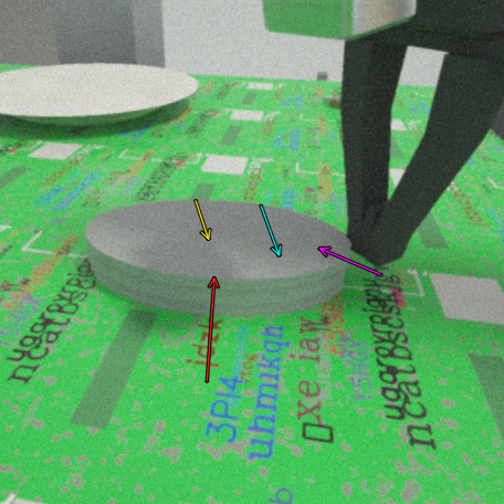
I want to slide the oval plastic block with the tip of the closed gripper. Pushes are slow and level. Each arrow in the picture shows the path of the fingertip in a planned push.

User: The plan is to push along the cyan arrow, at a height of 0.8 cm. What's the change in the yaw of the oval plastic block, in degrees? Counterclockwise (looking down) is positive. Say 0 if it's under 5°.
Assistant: -32
